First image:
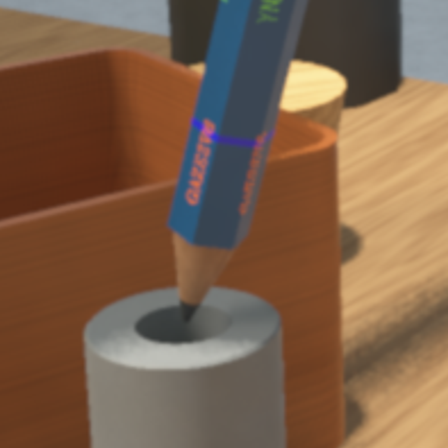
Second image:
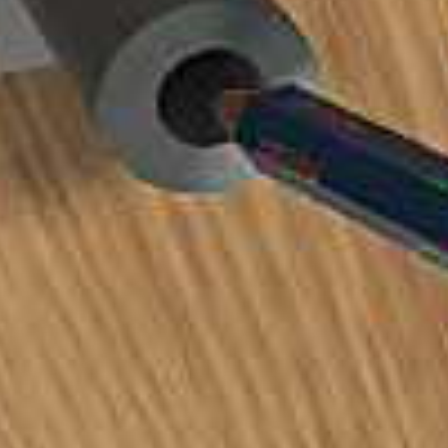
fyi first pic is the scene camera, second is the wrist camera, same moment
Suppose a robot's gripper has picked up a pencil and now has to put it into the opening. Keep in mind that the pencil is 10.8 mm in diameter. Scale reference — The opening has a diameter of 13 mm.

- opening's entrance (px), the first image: (183,324)
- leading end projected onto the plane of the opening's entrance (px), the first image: (185,322)
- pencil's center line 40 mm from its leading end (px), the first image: (251,53)
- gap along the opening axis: 0.0003 m
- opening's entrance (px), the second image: (211,98)
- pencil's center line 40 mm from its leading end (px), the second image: (405,191)
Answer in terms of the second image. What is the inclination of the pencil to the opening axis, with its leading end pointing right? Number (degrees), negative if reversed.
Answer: -16
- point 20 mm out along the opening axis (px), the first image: (176,185)
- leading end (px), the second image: (209,95)
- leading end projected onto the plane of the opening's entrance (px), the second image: (209,94)
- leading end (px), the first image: (185,320)
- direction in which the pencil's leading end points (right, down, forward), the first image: [-0.28, 0.89, 0.37]
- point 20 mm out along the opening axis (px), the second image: (265,175)
